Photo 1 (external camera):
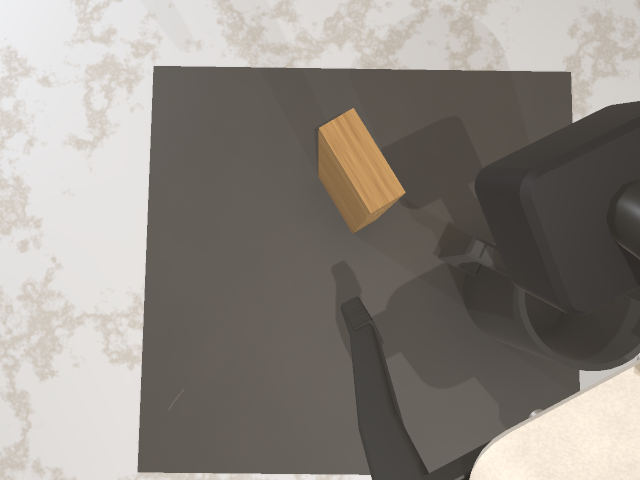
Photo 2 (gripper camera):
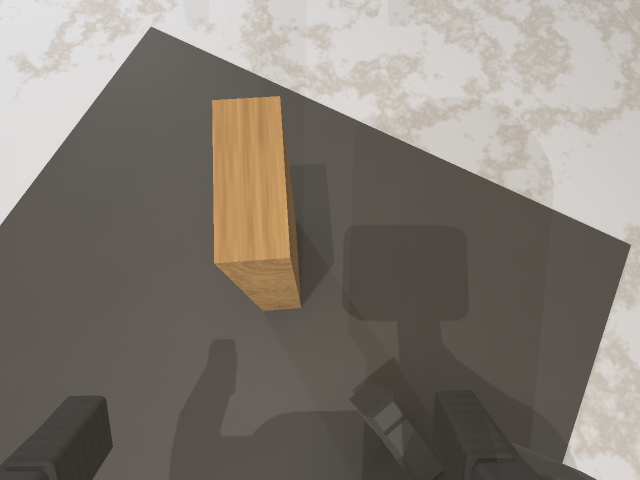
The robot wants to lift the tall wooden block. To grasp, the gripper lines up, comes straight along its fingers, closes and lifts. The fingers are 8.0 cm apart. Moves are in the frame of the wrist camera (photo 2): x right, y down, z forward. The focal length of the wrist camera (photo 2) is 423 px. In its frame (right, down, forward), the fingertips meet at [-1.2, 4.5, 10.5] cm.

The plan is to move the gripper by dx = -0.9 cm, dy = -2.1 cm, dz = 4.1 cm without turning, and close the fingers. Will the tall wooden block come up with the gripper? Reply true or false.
false

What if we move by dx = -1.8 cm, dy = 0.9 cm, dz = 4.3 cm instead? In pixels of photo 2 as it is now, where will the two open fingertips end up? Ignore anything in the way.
[120, 395] and [350, 392]
